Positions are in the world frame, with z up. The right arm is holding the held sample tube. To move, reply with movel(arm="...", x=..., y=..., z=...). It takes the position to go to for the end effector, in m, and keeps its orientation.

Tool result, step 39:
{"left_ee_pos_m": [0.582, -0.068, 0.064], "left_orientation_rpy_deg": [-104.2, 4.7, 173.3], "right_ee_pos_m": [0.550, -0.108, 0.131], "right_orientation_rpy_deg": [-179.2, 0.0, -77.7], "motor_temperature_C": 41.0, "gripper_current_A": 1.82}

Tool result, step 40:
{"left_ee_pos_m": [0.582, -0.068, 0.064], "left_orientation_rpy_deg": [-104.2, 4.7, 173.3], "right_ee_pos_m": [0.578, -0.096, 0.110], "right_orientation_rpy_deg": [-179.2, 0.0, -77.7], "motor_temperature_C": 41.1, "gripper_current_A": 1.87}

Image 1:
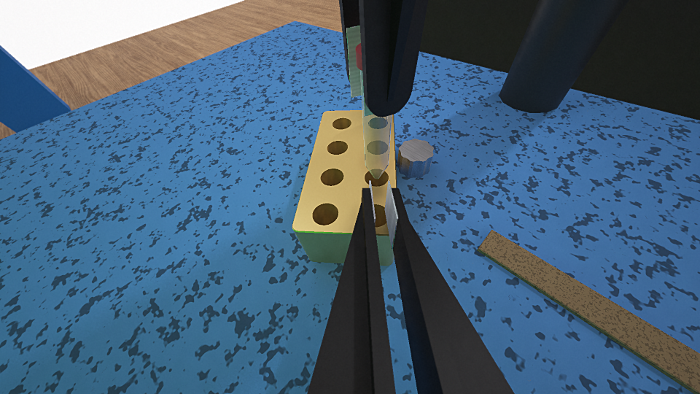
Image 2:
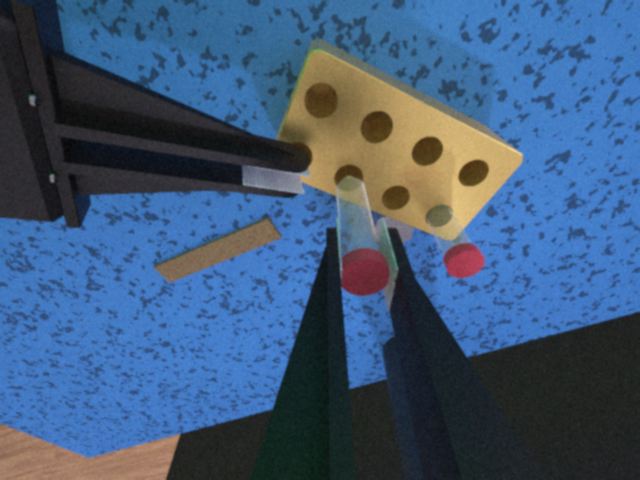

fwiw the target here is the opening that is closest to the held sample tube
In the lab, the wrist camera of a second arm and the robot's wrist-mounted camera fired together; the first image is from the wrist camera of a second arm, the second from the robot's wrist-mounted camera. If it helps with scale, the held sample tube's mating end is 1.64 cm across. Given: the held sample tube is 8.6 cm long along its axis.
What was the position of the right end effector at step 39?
[0.550, -0.108, 0.131]
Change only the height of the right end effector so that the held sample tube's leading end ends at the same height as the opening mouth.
movel(arm="right", x=0.578, y=-0.096, z=0.110)
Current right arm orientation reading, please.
[-179.2, 0.0, -77.7]
